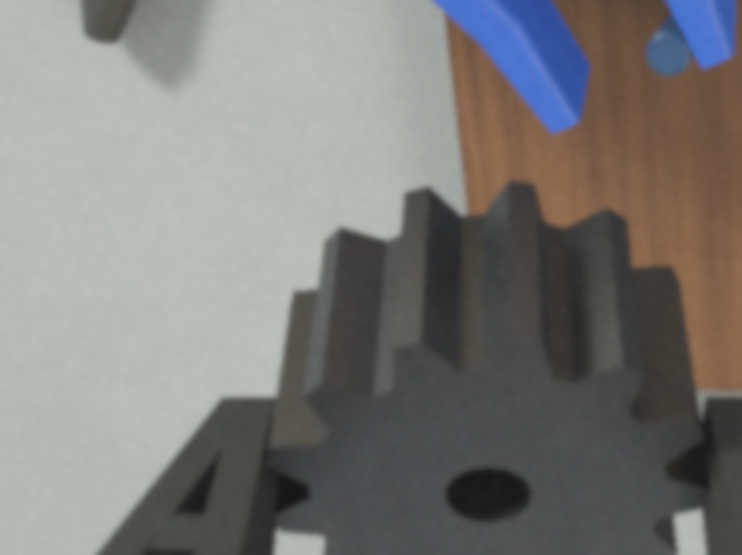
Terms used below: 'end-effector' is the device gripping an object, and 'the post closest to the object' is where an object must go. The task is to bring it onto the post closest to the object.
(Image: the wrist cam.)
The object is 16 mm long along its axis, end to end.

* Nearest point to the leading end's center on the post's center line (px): (488, 322)
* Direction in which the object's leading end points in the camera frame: [0.00, -0.71, 0.70]
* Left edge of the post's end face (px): (649, 53)
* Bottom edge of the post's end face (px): (666, 73)
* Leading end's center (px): (488, 339)
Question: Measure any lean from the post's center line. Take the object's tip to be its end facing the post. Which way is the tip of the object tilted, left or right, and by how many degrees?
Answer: Left, 16 degrees
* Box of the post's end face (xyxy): [649, 36, 686, 73]
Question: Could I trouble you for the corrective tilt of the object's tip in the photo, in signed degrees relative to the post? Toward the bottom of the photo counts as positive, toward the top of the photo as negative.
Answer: +17°
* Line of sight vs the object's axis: 44 degrees
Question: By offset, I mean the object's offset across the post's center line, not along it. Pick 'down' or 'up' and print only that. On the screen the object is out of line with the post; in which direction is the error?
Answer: down
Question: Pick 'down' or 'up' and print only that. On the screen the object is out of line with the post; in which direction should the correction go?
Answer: up
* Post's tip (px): (667, 55)
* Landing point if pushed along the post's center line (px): (666, 66)
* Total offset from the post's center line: 1 mm
